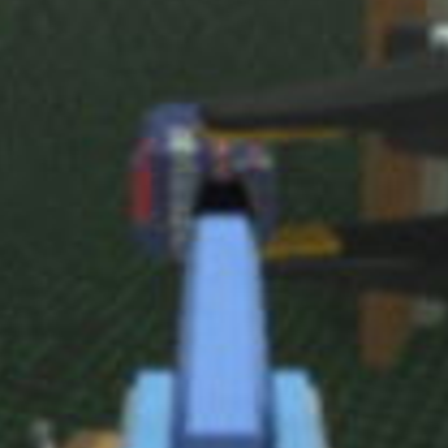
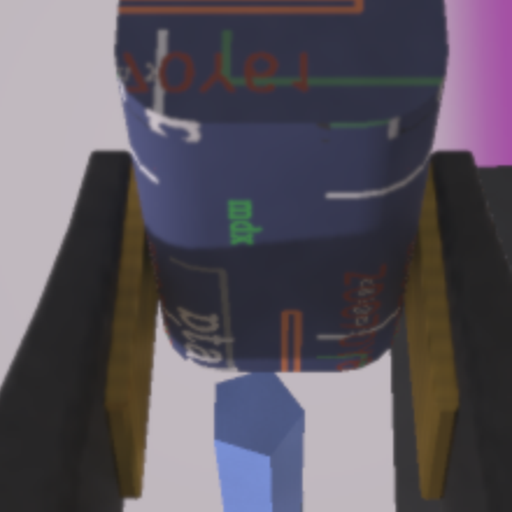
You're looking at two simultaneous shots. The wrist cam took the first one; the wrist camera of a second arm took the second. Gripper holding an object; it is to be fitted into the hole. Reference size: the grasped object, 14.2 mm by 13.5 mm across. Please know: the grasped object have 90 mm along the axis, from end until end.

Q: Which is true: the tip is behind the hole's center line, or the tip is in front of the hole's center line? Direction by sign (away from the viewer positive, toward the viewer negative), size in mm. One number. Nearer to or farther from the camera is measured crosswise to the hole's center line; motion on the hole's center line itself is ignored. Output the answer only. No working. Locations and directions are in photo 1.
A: -5.0

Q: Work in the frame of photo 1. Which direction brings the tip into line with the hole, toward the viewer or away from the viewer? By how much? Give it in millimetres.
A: 5.0 mm away
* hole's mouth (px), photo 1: (222, 208)
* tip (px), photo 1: (222, 245)
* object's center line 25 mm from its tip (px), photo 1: (222, 290)
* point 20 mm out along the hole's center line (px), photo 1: (222, 234)
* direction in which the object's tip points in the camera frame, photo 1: [0.00, -0.37, 0.93]
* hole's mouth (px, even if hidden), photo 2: (290, 281)
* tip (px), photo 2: (254, 411)
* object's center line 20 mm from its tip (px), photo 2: (257, 456)
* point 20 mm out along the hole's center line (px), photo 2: (289, 349)
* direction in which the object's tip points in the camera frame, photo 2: [0.00, -0.52, -0.86]
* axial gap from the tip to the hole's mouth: 42.4 mm
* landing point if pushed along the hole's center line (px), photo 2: (248, 281)
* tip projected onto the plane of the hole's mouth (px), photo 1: (222, 188)
